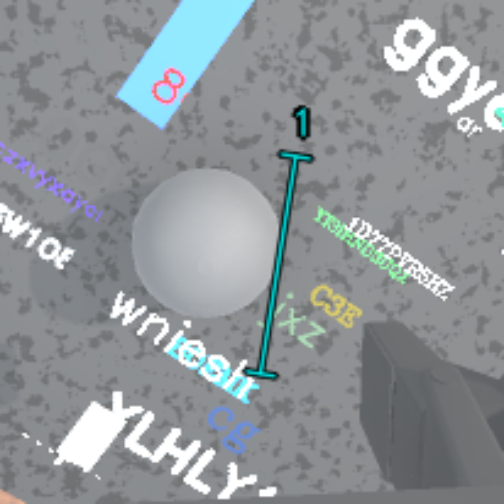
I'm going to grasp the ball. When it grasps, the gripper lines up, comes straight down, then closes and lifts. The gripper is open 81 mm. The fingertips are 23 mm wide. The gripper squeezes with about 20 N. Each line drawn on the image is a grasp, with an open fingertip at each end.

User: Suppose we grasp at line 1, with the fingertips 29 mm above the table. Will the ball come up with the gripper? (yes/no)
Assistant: no
